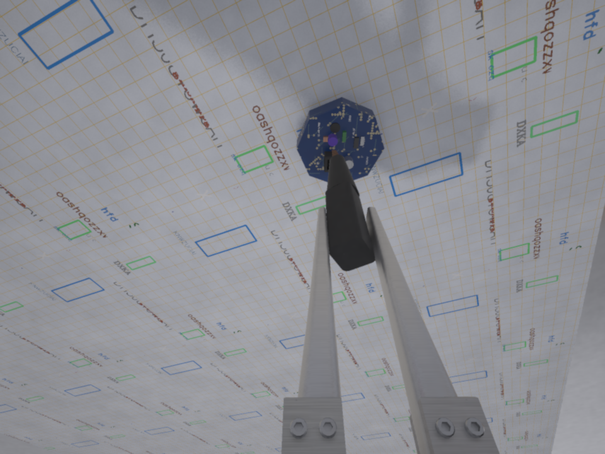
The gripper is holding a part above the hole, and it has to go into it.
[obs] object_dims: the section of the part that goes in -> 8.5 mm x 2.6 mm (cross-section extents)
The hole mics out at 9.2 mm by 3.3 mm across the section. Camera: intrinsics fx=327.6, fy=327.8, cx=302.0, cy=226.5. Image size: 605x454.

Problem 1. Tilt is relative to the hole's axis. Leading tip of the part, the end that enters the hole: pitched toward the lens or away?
Toward the lens

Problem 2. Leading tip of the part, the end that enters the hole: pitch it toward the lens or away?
Away

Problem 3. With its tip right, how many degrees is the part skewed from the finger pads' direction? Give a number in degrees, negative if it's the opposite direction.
-1

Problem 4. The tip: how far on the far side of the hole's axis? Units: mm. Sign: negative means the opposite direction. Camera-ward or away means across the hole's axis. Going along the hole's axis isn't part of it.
-21

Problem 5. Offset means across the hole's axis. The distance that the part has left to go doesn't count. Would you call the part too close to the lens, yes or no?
Yes

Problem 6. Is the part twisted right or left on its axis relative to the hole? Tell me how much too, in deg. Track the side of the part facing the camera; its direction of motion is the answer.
30° left
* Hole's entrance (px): x=329, y=164
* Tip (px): x=336, y=154
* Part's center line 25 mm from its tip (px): x=339, y=176
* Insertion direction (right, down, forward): [0.00, -0.64, 0.77]
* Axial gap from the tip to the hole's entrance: 26 mm
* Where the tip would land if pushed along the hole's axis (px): x=333, y=137
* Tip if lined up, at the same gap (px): x=331, y=183
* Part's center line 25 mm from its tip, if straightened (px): x=339, y=173
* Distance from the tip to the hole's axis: 22 mm
